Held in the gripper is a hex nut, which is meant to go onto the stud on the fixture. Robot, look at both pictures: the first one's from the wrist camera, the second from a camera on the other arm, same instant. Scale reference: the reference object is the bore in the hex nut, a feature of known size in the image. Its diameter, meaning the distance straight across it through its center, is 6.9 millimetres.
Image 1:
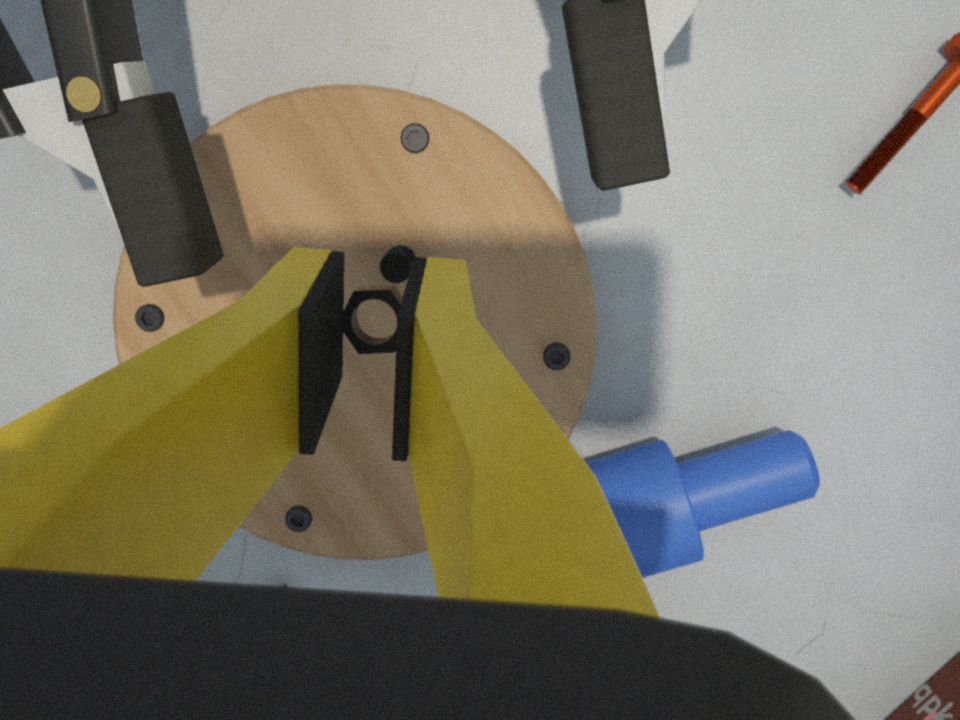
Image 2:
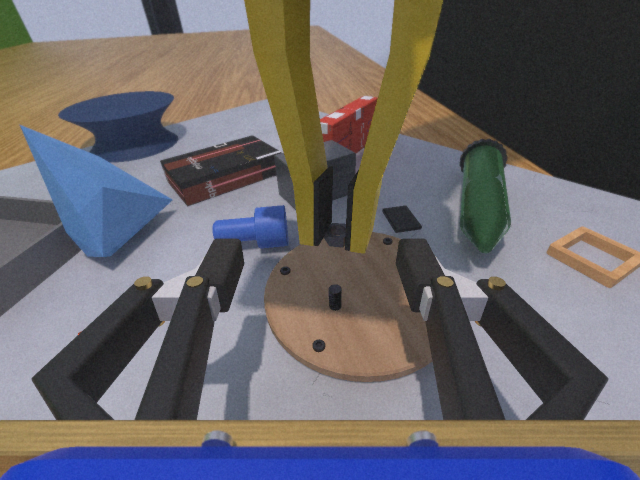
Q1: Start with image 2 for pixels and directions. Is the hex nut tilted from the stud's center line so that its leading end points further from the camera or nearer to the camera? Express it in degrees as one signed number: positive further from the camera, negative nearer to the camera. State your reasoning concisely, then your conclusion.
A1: If it were straight, the hex nut would be seen about 52° from end-on
It's seen about 51° from end-on
Its back end leans 52 - 51 = 1° nearer to the camera, so its leading end points further from the camera
=> 1
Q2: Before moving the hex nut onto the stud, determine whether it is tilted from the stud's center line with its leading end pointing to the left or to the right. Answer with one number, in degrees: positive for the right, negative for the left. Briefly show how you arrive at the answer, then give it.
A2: Leading end at [337, 240]
10 mm back along its center line: [338, 220]
If it were straight, that would be at [337, 220]
The difference has a component of 0.7 px to the right
At about 2.55 px/mm, that's 0.7 / 2.55 = 0.3 mm
Its back end leans asin(0.3 / 10) = 2° that way, so its leading end points to the left
=> -2
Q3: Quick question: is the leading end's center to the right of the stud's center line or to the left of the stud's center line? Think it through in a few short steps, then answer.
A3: Leading end at [337, 240], stud at [335, 288]
Gap along the axis ≈ 23.9 mm
Pushed straight on, it lands at [337, 281]
Its miss has a component of 2.9 px to the right
Scale that way ≈ 2.22 px/mm
Offset = 2.9 / 2.22 = 1.3 mm
=> Right
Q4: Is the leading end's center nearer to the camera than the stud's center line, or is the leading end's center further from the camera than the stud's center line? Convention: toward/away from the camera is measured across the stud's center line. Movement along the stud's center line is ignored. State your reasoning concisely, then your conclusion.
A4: Leading end at [337, 240], stud at [335, 288]
Gap along the axis ≈ 23.9 mm
Pushed straight on, it lands at [337, 281]
Its miss has a component of 7.3 px further from the camera
Scale that way ≈ 1.6 px/mm
Offset = 7.3 / 1.6 = 4.6 mm
=> Further
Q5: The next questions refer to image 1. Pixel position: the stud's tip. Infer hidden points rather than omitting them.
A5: [395, 267]
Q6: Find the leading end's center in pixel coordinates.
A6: [378, 316]
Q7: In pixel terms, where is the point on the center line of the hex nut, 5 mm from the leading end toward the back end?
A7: [374, 321]
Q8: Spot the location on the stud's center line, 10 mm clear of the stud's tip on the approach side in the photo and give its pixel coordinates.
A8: [390, 274]
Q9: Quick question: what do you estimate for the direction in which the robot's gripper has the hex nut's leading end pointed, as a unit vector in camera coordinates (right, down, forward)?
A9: [0.03, -0.22, 0.98]
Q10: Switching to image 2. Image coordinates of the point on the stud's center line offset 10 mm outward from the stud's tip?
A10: [334, 272]
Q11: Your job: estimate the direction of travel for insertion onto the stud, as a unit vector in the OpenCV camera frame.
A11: [0.04, 0.79, 0.61]
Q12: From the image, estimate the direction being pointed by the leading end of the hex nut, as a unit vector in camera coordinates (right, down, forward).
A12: [0.01, 0.78, 0.62]
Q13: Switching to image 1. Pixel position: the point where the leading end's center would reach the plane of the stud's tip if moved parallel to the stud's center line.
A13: [393, 293]
